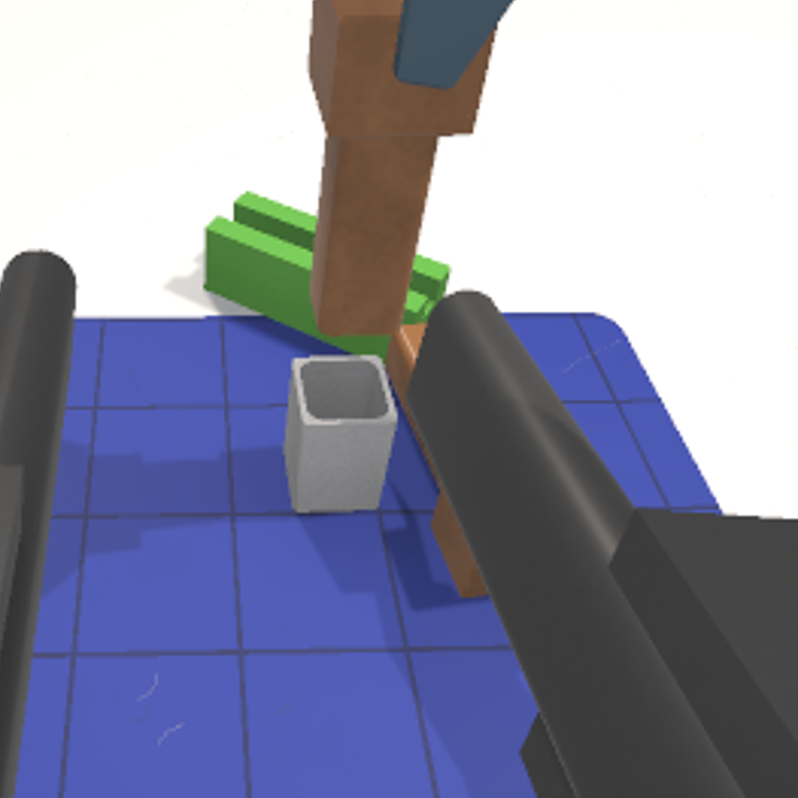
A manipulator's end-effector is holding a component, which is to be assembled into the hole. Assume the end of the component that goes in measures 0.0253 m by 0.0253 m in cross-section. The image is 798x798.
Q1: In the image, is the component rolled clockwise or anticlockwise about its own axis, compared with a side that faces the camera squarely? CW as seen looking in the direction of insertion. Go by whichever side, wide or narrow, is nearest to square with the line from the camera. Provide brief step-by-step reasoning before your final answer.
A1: Across its tip, its midline runs from (312, 308) to (395, 306)
Square to the camera, that would run from (312, 301) to (395, 313)
So it's rolled about 15° anticlockwise
Answer: Anticlockwise

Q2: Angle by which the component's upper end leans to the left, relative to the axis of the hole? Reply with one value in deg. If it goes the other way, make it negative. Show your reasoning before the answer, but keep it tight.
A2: Tip at (354, 307)
50 mm back along its center line: (375, 166)
If it were straight, that would be at (375, 167)
The difference has a component of 0.3 px to the left
At about 3.77 px/mm, that's 0.3 / 3.77 = 0.1 mm
Its upper end leans asin(0.1 / 50) = 0° that way
Answer: 0

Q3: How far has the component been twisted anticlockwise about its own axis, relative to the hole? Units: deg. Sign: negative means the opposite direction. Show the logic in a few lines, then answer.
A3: Across its tip, its midline runs from (312, 308) to (395, 306)
Matched to the hole, that would run from (312, 308) to (395, 306)
So it's rolled about 0°
Answer: 0

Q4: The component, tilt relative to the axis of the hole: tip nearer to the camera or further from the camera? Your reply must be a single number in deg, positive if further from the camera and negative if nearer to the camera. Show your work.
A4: If it were straight, the component would be seen about 50° from end-on
It's seen about 50° from end-on
Its upper end leans 50 - 50 = 0°
Answer: 0

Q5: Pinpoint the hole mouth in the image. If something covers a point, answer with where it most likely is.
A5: (343, 388)

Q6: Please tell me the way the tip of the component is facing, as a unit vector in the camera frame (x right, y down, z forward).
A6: [0.00, 0.75, 0.66]

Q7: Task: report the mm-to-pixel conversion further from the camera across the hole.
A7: 2.1

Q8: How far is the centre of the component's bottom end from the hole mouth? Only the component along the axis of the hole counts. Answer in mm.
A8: 35.6 mm

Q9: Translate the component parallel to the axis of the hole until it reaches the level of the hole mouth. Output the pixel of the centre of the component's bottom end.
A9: (341, 388)
